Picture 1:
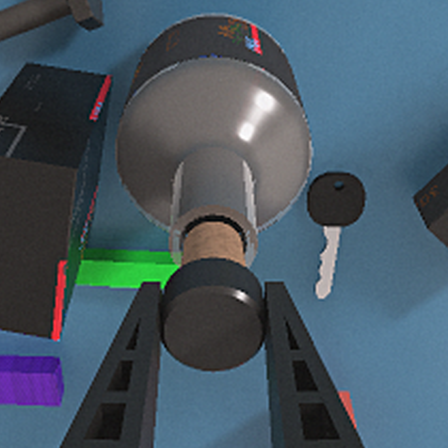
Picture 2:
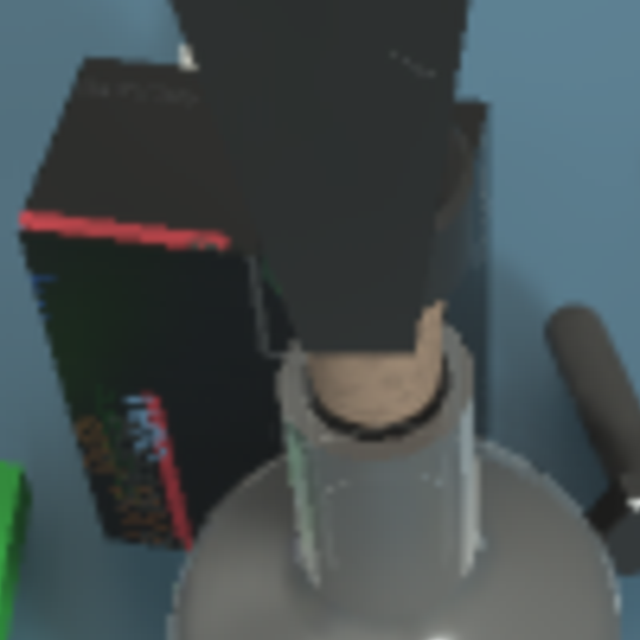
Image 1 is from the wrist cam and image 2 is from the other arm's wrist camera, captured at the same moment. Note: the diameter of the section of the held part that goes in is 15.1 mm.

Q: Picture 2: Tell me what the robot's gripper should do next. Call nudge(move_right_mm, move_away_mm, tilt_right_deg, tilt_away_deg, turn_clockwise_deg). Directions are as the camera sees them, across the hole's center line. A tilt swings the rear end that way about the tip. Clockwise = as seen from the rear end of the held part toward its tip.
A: nudge(0.0, 0.0, 0, 0, 0)
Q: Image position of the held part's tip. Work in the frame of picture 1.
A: [213, 247]
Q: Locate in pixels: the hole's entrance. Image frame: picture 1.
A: [213, 244]
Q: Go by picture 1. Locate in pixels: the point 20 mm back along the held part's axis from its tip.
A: [213, 295]
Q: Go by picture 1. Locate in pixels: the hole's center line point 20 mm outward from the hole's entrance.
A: [212, 291]
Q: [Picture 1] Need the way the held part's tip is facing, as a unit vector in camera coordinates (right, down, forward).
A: [0.00, -0.42, 0.91]
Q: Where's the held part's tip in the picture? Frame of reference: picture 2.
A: [376, 372]
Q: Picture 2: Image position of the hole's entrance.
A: [376, 379]
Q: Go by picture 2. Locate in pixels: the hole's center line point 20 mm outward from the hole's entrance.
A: [367, 262]
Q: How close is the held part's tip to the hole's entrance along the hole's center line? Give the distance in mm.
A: 1 mm
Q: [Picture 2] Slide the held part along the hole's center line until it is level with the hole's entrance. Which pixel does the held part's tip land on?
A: [376, 379]
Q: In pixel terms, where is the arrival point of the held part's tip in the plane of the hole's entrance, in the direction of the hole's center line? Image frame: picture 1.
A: [213, 244]
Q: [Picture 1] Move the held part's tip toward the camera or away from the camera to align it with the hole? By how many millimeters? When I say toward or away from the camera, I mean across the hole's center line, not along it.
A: 0 mm
